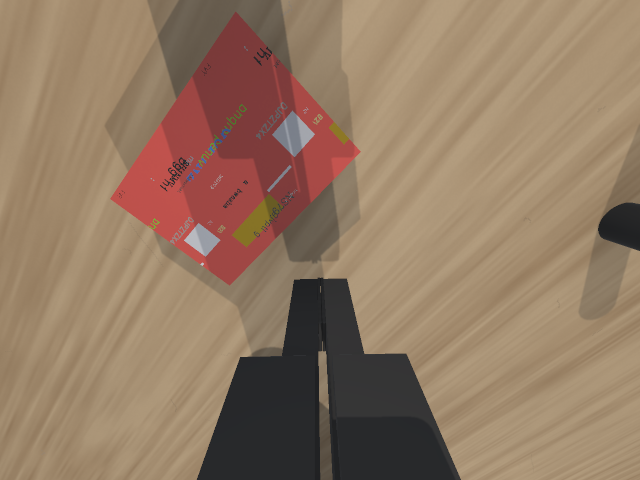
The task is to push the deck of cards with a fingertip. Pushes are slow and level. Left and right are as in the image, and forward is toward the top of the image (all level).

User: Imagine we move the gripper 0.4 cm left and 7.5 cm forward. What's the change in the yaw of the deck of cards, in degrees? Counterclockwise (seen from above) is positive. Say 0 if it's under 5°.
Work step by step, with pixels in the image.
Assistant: The push goes from [320, 289] to [310, 122].
In the image, it goes mostly up.
The center of mass is at [238, 173].
The push's line passes right of the center of mass.
Pushing up, right of the center of mass, turns it counterclockwise.
Answer: 34

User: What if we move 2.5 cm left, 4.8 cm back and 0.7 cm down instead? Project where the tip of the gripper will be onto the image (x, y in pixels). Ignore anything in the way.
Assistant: [279, 351]
